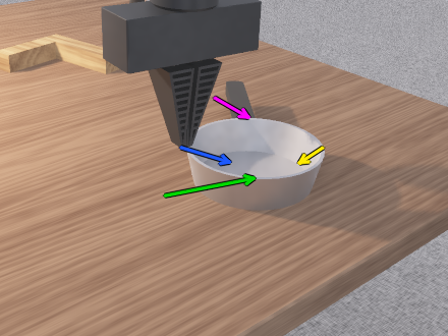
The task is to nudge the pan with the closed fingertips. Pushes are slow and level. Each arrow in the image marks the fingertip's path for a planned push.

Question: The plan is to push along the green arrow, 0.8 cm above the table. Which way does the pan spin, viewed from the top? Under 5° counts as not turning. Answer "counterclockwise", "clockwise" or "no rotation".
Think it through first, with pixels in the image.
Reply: The push goes from (165, 195) to (253, 178).
In the image, it goes mostly right.
The center of mass is at (252, 163). Projected to the push's height, it's at (251, 167).
The push's line passes below the center of mass.
Pushing right, below the center of mass, turns it counterclockwise.
Answer: counterclockwise
